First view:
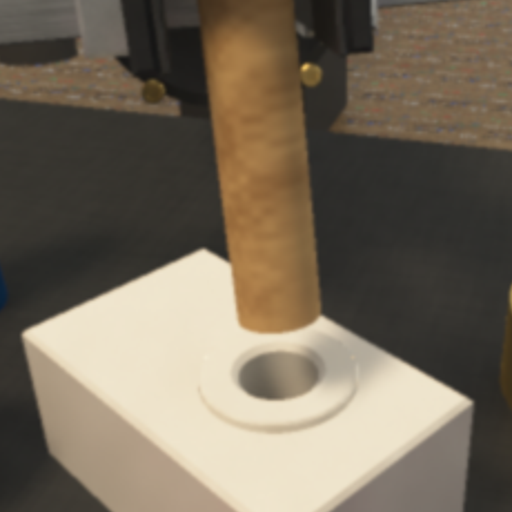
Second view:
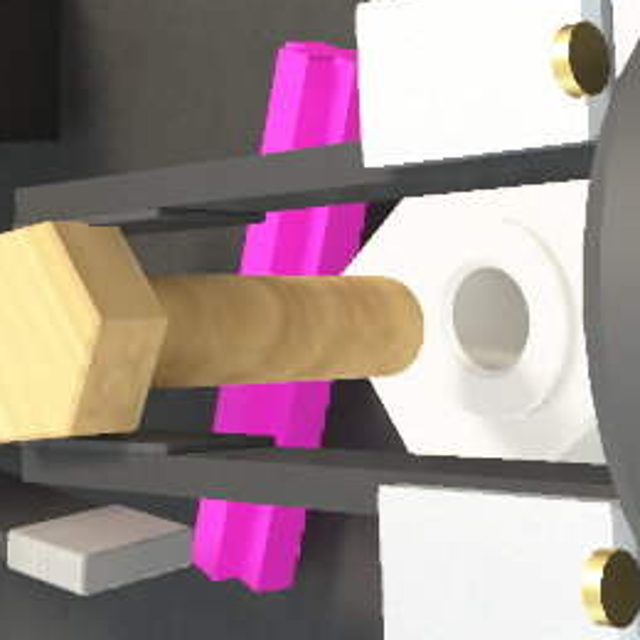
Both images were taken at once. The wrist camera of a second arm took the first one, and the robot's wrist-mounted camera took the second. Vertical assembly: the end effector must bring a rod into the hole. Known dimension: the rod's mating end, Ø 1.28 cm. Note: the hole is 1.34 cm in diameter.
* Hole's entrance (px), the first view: (278, 369)
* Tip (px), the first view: (279, 315)
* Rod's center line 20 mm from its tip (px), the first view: (265, 190)
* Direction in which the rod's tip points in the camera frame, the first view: [0.08, 0.93, 0.36]
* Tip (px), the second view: (382, 326)
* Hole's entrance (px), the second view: (483, 318)
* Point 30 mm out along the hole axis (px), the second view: (297, 331)
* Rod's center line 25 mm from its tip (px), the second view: (247, 329)
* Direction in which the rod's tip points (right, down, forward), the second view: [0.80, 0.04, 0.60]
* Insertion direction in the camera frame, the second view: [0.90, -0.02, 0.44]
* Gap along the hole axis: 13.4 mm
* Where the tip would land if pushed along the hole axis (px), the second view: (461, 320)
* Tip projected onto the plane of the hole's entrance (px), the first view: (282, 384)

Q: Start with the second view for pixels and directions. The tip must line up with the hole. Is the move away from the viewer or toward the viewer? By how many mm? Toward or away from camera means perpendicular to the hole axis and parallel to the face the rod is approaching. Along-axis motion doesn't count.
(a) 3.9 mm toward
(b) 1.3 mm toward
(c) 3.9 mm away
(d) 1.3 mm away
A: a

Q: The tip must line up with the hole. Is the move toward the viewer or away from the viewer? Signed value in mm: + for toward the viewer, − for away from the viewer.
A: 3.9

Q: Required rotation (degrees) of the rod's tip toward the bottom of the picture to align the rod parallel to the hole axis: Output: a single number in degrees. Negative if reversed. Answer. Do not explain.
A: -2

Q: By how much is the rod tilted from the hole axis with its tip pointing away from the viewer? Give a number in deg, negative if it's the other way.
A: 11

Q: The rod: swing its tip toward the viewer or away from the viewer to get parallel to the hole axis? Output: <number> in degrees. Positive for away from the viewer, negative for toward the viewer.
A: -11

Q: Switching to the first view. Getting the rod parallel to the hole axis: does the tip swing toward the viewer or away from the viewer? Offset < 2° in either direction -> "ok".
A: Away

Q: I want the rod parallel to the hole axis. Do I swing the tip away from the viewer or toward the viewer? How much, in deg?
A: 11° away
